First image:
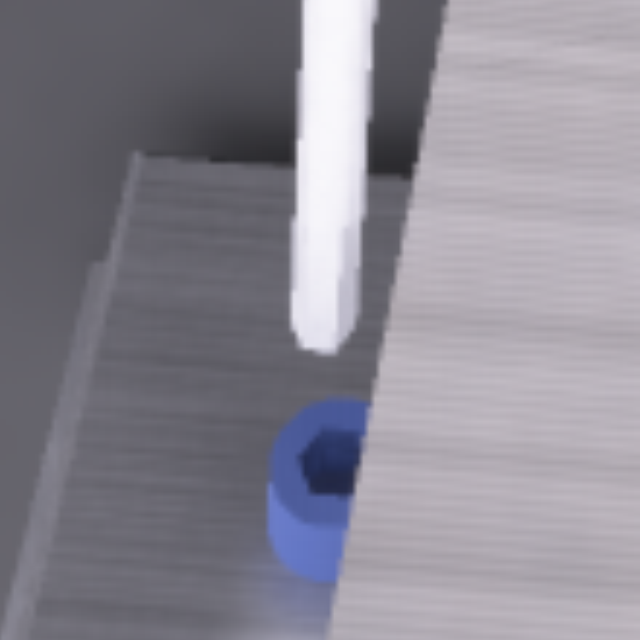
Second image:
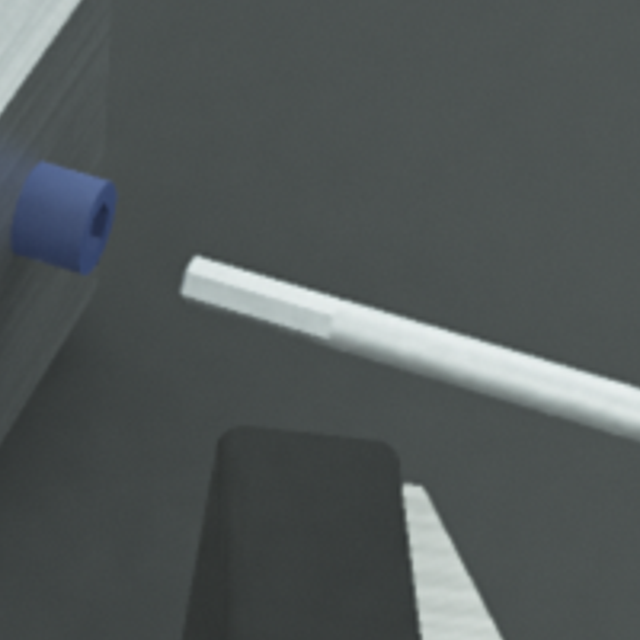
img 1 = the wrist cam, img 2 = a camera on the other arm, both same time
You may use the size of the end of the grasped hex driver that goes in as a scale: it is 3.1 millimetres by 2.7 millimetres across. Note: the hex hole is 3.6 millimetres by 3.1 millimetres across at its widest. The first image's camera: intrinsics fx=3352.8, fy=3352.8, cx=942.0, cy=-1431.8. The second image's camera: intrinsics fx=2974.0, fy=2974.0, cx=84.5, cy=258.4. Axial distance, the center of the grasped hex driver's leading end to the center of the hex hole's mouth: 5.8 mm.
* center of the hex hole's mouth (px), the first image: (335, 461)
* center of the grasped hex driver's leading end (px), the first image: (323, 325)
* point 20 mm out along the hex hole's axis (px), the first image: (349, 213)
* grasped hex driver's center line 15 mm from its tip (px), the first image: (332, 134)
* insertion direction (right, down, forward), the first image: [-0.12, 0.85, 0.52]
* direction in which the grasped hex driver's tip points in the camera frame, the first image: [-0.12, 0.85, 0.52]
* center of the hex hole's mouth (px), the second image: (97, 228)
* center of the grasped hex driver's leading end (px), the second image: (187, 278)
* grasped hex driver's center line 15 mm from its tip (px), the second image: (411, 346)
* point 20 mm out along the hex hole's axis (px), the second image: (397, 318)
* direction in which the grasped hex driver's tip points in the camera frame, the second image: [-0.92, -0.28, 0.27]
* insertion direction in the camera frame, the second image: [-0.92, -0.28, 0.27]
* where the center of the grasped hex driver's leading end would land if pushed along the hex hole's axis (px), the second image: (103, 253)
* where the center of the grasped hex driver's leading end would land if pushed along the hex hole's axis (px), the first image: (319, 394)

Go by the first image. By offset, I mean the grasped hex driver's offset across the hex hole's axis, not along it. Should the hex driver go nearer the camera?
Yes

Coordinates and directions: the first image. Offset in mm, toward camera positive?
-3.3 mm
